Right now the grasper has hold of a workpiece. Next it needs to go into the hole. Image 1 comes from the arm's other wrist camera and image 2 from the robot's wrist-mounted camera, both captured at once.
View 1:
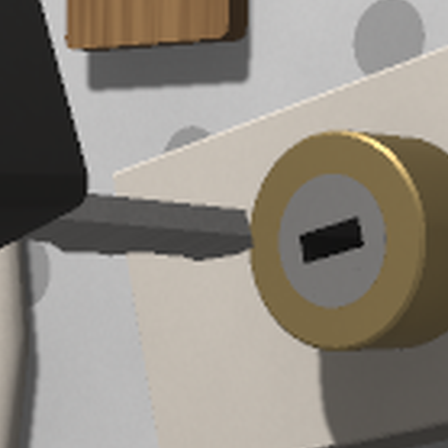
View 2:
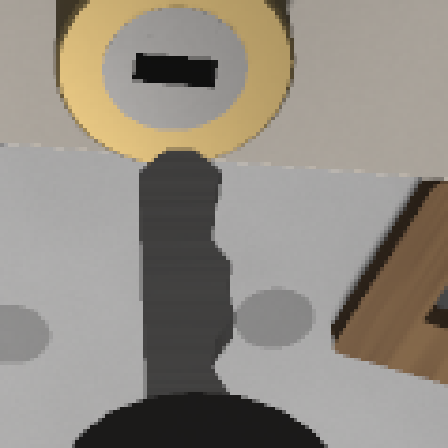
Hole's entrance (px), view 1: [331, 240]
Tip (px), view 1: [242, 238]
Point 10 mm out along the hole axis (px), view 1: [265, 238]
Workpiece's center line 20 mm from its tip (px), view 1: [84, 224]
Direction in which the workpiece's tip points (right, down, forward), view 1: [0.68, 0.07, 0.73]
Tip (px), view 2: [179, 159]
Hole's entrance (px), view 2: [175, 70]
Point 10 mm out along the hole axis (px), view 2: [179, 136]
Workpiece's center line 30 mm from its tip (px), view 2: [195, 425]
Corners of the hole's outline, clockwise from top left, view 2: [135, 52], [218, 59], [214, 87], [131, 80]
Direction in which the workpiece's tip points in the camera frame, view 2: [-0.02, -0.72, 0.69]
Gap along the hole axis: 13 mm
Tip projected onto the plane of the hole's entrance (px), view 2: [174, 70]
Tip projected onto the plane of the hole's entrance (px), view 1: [331, 240]

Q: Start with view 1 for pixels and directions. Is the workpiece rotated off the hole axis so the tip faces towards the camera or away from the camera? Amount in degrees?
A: Towards, 1°

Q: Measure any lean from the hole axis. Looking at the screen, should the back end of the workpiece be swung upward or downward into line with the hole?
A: downward

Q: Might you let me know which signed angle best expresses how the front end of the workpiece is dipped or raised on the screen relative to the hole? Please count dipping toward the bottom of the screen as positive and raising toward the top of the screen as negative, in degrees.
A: +2°

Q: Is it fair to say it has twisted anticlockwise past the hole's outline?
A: Yes
